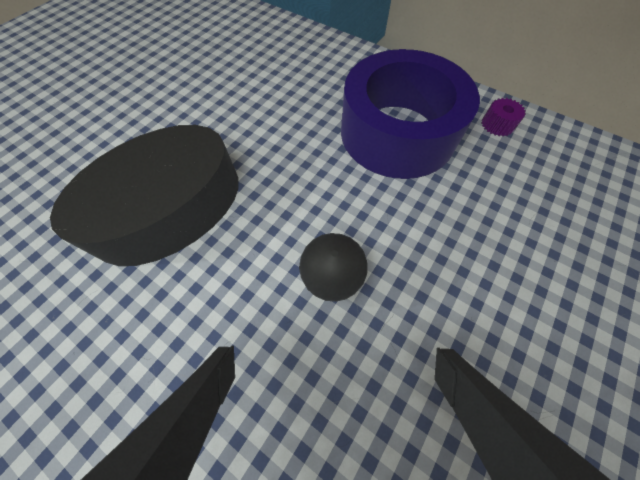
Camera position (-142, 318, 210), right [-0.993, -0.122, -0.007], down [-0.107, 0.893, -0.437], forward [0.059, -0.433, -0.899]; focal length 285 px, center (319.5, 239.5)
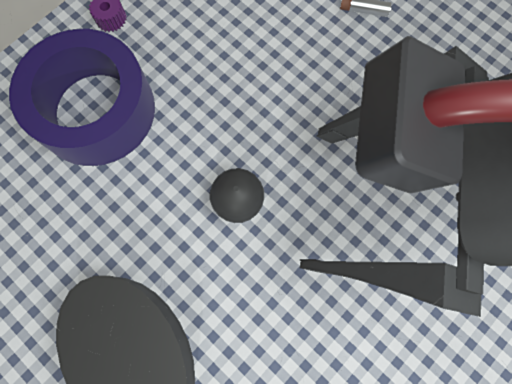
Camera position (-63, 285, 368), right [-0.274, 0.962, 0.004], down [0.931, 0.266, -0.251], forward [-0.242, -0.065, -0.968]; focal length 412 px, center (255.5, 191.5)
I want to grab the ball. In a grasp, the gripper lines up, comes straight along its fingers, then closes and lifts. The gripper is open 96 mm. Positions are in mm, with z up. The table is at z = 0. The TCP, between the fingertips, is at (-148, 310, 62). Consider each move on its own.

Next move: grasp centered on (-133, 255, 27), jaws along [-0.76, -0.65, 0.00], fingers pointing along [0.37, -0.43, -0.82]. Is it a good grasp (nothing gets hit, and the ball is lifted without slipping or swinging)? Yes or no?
Yes

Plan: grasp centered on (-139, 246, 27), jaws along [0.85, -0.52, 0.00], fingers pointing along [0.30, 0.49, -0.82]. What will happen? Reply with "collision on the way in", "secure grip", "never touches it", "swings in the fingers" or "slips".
secure grip

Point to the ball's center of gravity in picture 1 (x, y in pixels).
(333, 266)

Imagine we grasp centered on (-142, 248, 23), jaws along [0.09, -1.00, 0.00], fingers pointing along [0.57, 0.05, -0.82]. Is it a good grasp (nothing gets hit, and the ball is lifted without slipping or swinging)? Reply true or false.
true

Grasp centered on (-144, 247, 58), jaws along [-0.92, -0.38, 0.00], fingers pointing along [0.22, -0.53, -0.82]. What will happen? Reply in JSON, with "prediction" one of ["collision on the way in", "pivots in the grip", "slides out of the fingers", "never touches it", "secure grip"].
{"prediction": "never touches it"}

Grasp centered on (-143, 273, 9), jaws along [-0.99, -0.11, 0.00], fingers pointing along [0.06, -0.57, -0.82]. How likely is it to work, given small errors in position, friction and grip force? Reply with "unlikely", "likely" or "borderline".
unlikely
